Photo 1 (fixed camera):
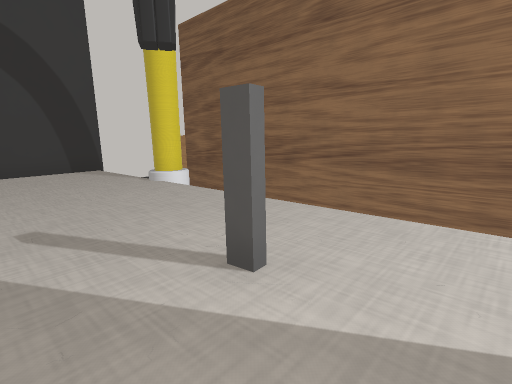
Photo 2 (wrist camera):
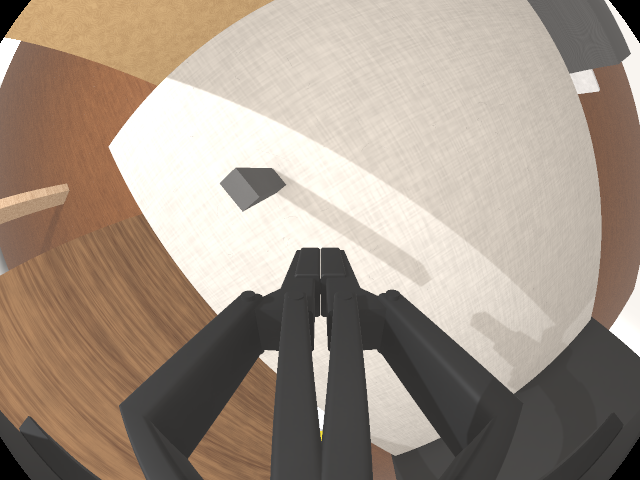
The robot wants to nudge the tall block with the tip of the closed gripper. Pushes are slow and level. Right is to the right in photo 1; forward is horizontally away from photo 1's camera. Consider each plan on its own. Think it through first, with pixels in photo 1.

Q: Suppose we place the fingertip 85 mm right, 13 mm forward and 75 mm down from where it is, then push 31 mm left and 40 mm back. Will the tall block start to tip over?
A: Center of mass: (244, 180)
Path: (278, 150) to (235, 154)
The push is 79 mm up, and the edge of the base is 8 mm past the center of mass.
Tipping takes table friction over about 0.1, and most tables have more.
Answer: Yes

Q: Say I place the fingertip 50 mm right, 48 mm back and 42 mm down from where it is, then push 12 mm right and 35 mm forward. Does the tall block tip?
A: Center of mass: (244, 180)
Path: (224, 98) to (247, 105)
The push is 112 mm up, and the edge of the base is 9 mm past the center of mass.
Tipping takes table friction over about 0.1, and most tables have more.
Answer: Yes
